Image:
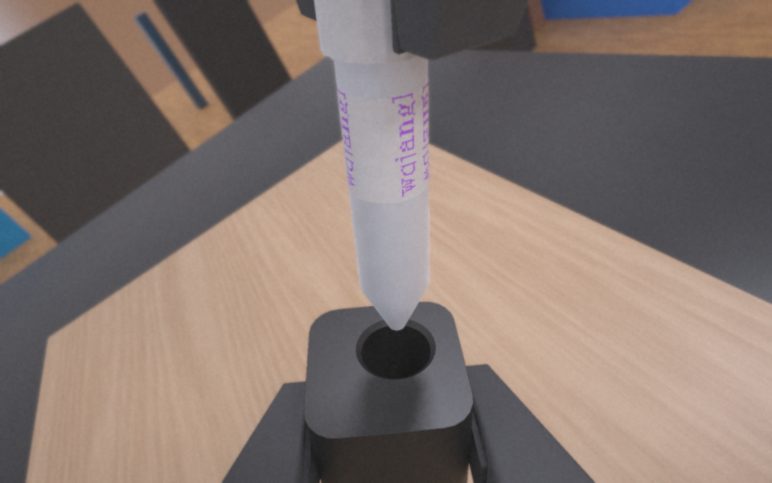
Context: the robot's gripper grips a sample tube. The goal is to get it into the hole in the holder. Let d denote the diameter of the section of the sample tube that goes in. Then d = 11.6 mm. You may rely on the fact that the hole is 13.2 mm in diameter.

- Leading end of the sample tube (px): (396, 324)
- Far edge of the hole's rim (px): (394, 321)
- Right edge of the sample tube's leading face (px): (405, 323)
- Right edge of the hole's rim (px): (430, 344)
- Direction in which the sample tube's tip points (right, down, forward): [0.06, 0.80, 0.60]
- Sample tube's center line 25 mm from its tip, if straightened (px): (389, 205)
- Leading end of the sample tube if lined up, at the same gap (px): (393, 319)
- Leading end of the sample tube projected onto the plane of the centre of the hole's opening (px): (398, 351)
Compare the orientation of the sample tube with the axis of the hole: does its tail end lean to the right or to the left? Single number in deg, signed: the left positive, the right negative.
0
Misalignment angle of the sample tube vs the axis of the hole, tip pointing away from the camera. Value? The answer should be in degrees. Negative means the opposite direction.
0
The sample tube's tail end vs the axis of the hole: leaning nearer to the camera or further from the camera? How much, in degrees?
0°
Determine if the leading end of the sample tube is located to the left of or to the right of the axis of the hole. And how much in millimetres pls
0.5 mm right
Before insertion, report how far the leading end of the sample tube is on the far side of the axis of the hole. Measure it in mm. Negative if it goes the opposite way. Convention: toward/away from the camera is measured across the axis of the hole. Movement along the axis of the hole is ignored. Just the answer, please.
-1.1
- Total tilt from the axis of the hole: 0°
